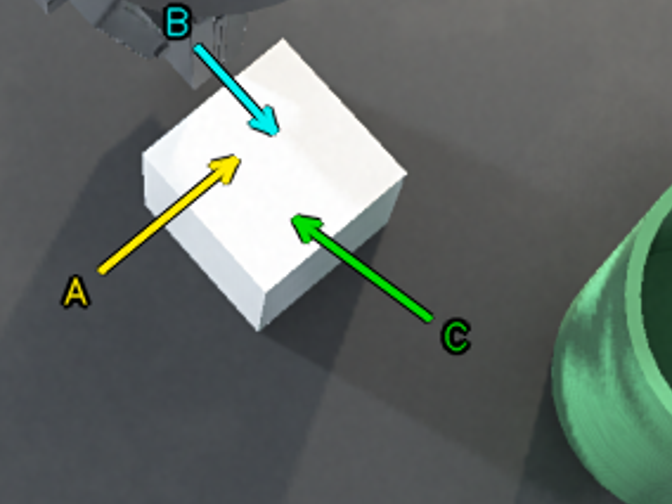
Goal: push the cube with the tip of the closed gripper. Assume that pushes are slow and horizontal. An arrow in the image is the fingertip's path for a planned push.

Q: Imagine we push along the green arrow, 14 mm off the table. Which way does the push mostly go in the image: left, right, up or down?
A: left

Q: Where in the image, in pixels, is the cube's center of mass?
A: (270, 189)

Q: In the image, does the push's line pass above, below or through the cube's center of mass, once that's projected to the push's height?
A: Through it

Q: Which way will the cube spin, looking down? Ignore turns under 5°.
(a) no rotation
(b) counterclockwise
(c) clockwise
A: a
